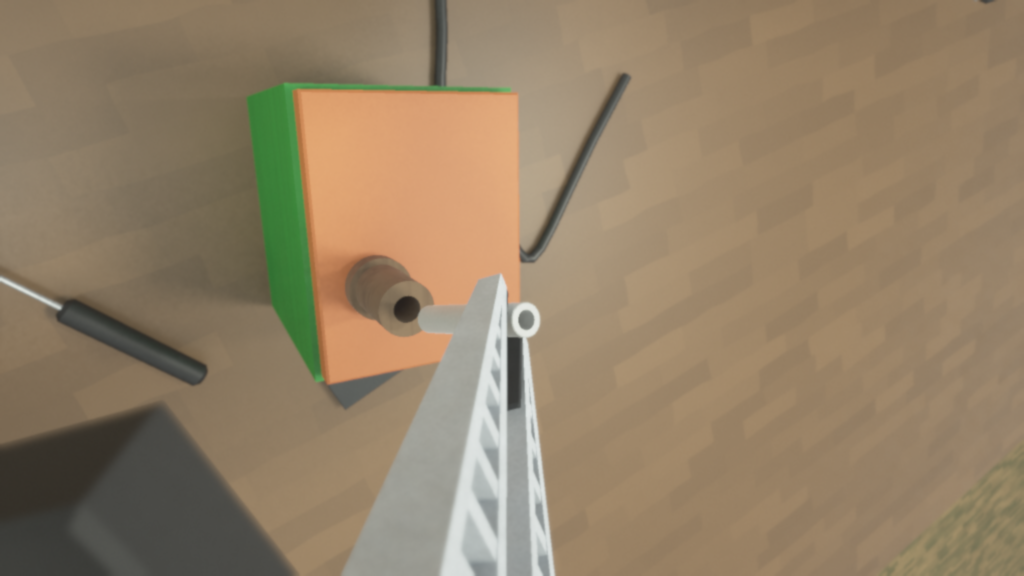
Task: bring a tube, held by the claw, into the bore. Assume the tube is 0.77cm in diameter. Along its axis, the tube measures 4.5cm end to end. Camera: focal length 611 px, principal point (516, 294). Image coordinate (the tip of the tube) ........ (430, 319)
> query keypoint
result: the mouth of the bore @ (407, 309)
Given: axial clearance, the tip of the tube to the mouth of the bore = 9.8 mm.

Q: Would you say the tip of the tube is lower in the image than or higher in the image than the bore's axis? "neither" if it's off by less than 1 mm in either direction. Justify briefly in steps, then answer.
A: Leading end at (430, 319), bore at (407, 309)
Gap along the axis ≈ 9.8 mm
Pushed straight in, it lands at (418, 310)
Its miss has a component of 2.4 px down in the image
Scale that way ≈ 3.31 px/mm
Offset = 2.4 / 3.31 = 0.7 mm
Answer: neither

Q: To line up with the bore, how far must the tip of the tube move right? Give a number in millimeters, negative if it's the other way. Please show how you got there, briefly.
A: Leading end at (430, 319), bore at (407, 309)
Gap along the axis ≈ 9.8 mm
Pushed straight in, it lands at (418, 310)
Its miss has a component of 11.1 px right
Scale that way ≈ 3.33 px/mm
Offset = 11.1 / 3.33 = 3.3 mm
Answer: -3.3

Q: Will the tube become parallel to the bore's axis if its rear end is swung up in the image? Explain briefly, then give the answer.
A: Leading end at (430, 319)
30 mm back along its center line: (488, 319)
If it were straight, that would be at (476, 353)
The difference has a component of 29.5 px up in the image
At about 3.99 px/mm, that's 29.5 / 3.99 = 7.4 mm
Its rear end leans asin(7.4 / 30) = 14° that way, so its leading end points down in the image
Answer: no

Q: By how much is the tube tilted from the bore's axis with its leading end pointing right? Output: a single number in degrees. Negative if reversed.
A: -8
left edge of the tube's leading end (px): (417, 321)
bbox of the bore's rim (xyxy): [393, 295, 420, 322]
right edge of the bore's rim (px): (420, 307)
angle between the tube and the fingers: 47°
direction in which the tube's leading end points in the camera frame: [-0.58, 0.03, 0.82]
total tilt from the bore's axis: 16°
